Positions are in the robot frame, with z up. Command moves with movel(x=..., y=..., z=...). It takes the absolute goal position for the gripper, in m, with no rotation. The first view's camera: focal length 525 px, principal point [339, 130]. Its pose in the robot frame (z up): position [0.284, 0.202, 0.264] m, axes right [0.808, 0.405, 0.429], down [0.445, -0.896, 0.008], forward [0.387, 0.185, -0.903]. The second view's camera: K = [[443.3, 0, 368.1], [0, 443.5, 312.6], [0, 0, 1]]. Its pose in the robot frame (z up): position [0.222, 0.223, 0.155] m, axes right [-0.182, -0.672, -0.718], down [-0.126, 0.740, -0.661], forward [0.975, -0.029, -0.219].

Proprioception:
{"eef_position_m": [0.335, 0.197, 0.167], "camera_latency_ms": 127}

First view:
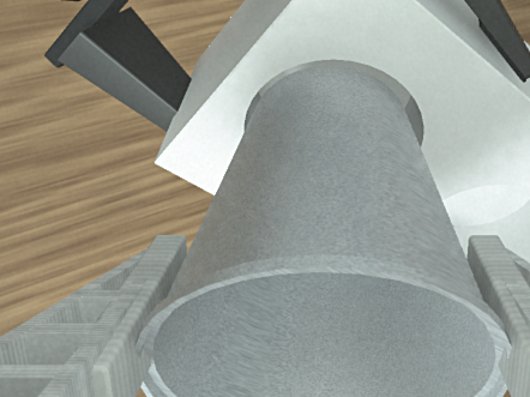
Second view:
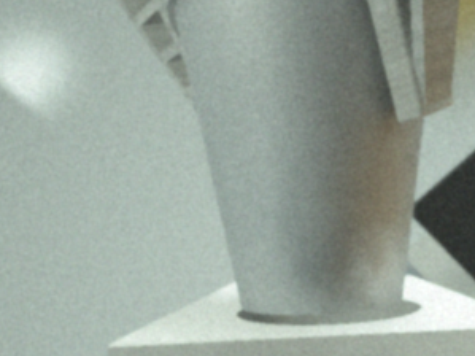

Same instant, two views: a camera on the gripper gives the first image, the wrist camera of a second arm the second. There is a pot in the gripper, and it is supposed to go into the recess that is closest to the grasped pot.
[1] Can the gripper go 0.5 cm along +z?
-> movel(x=0.335, y=0.197, z=0.172)
